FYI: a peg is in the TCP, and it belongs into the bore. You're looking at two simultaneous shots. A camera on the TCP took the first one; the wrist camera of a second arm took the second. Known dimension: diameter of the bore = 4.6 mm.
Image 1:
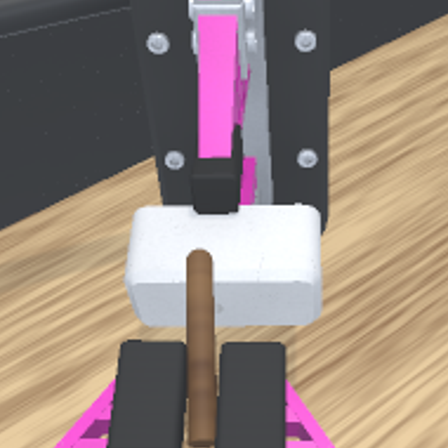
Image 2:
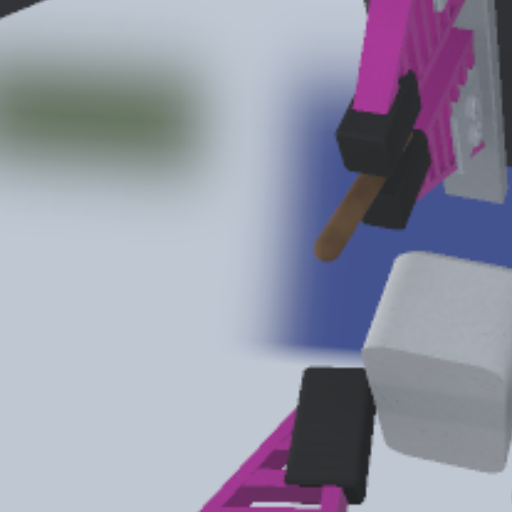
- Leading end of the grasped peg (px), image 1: [199, 250]
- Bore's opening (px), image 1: [210, 308]
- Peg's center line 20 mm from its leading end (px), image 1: [201, 370]
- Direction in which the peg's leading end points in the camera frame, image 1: [-0.08, -0.84, 0.53]
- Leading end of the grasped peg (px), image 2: [321, 258]
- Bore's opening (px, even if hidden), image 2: [475, 312]
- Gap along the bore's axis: 4.5 mm
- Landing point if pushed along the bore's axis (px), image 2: [311, 282]
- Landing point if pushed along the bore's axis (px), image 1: [201, 227]
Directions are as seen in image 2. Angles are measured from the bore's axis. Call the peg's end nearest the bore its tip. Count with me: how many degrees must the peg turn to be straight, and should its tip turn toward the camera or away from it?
2.5 degrees, away from the camera.
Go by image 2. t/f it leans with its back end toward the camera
false
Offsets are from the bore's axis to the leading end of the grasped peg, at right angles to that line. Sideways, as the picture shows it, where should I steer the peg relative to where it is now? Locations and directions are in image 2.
Further right
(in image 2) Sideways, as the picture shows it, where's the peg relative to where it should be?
Too far left
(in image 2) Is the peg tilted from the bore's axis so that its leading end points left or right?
Left
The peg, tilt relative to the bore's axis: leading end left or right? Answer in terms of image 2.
Left
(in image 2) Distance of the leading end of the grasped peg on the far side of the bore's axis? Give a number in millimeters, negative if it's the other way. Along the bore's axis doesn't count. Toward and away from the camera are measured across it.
7.9
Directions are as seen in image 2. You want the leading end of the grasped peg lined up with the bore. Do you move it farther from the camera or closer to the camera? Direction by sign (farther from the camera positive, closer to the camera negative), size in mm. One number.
-7.9
